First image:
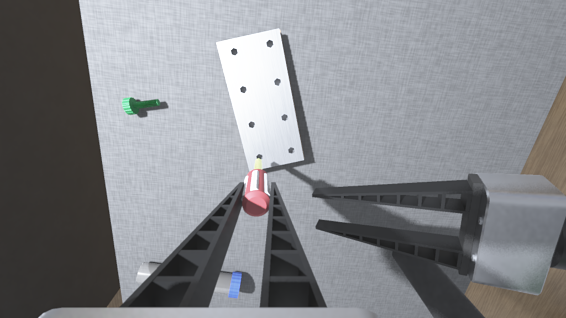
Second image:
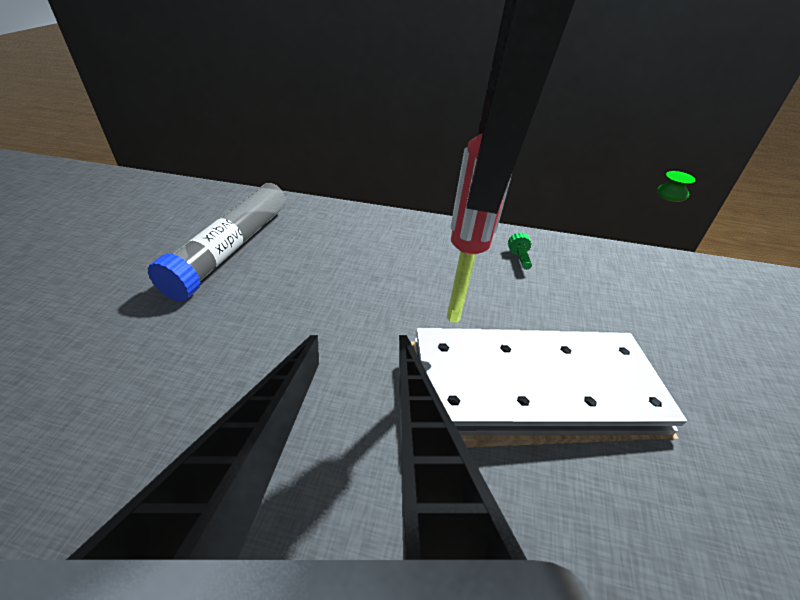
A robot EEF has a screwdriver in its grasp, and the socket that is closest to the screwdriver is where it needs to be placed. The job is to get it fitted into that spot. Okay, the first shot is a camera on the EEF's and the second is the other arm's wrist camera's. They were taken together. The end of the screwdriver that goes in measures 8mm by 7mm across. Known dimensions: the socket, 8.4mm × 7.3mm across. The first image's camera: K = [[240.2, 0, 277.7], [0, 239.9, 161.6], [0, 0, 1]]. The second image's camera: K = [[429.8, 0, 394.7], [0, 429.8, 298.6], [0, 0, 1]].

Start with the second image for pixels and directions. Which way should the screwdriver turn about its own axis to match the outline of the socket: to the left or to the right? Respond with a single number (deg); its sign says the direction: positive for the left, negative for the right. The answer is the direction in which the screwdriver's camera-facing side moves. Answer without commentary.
-12

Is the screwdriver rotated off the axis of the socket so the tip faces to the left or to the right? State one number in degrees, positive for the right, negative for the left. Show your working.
Tip at [453, 318]
50 mm back along its center line: [469, 247]
If it were straight, that would be at [472, 246]
The difference has a component of 2.4 px to the left
At about 2.05 px/mm, that's 2.4 / 2.05 = 1.2 mm
Its tail end leans asin(1.2 / 50) = 1° that way, so its tip points to the right
=> 1

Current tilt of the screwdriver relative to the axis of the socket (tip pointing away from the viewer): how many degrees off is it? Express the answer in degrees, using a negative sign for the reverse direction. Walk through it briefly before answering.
If it were straight, the screwdriver would be seen about 48° from end-on
It's seen about 46° from end-on
Its tail end leans 48 - 46 = 2° toward the viewer, so its tip points away from the viewer
=> 2
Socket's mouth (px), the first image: [259, 157]
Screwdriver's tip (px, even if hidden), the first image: [258, 161]
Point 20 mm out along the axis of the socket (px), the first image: [258, 161]
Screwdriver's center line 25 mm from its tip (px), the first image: [258, 168]
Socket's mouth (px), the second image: [443, 347]
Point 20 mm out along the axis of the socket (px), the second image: [449, 324]
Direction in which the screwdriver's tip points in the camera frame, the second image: [-0.06, 0.73, 0.68]
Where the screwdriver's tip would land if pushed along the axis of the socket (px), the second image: [445, 347]
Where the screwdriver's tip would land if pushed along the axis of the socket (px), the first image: [259, 156]
